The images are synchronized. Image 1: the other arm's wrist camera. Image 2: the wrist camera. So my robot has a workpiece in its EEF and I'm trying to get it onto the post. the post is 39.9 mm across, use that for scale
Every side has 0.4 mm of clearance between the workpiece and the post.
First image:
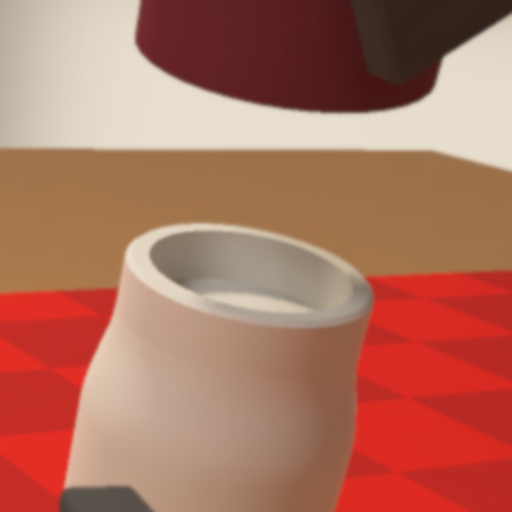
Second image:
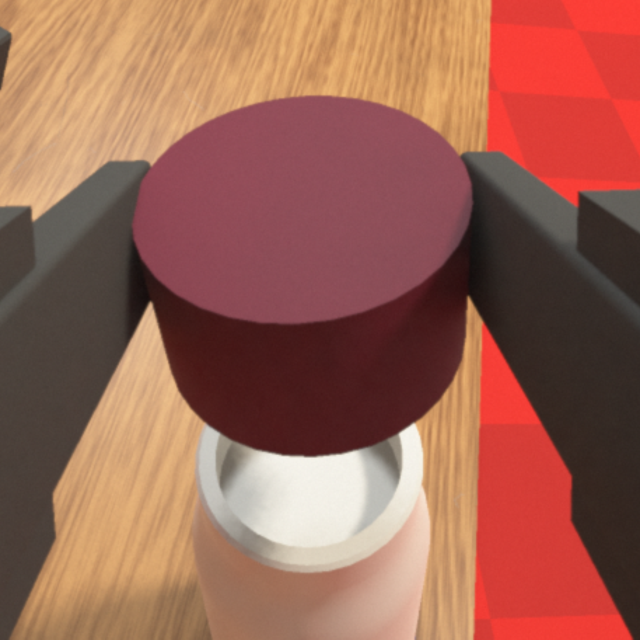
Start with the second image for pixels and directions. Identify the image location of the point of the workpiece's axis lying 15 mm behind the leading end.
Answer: (308,253)

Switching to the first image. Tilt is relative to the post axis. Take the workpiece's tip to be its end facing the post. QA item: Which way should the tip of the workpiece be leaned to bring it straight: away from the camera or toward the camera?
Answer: The tip should be leaned 5° toward the camera.

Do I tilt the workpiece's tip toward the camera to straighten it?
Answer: Yes.

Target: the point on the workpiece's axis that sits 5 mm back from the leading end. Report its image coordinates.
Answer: (290,24)

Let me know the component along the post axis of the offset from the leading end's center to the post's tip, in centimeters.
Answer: 3.36

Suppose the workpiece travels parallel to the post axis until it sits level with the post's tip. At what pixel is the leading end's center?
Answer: (235,265)

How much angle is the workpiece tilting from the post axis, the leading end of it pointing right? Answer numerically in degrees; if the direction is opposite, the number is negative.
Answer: 1

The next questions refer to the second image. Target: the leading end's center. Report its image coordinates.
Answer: (316,324)

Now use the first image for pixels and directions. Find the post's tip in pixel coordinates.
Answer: (250,269)

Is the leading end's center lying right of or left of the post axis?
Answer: Left

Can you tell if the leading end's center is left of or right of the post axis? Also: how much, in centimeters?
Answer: 0.23 cm left

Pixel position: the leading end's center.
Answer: (283,57)

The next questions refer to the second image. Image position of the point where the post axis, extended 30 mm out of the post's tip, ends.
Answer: (305,348)

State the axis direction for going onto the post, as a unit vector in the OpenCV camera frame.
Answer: [0.01, 0.76, 0.65]

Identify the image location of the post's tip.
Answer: (309,452)

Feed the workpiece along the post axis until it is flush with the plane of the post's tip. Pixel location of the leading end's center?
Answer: (318,443)

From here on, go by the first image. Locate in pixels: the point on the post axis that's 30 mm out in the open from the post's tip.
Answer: (293,84)

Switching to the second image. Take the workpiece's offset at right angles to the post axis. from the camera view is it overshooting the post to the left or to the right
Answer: to the right

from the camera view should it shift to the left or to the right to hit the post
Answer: to the left
